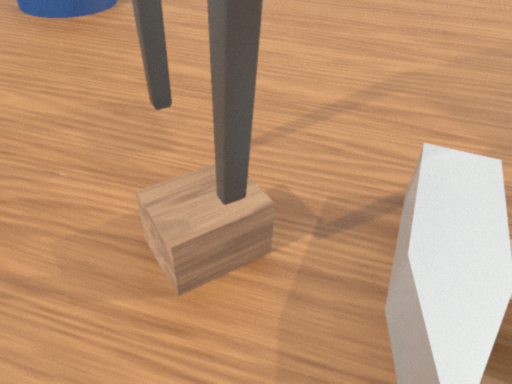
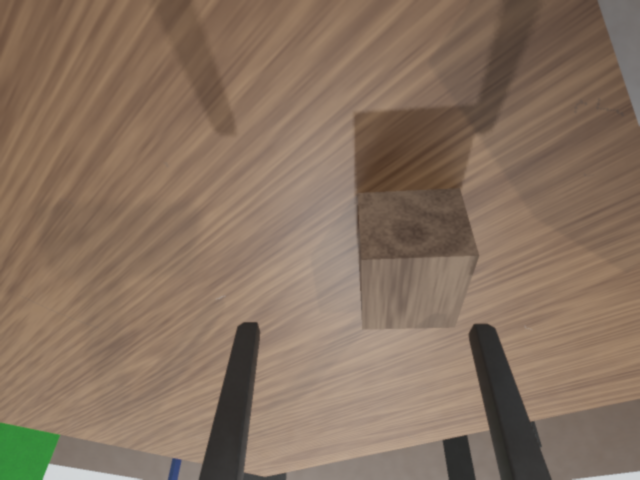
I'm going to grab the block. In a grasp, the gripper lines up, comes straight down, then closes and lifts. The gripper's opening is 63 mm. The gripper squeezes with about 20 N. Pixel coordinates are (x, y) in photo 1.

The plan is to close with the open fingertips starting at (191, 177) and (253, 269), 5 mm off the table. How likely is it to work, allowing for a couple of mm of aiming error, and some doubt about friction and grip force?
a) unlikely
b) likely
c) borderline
b
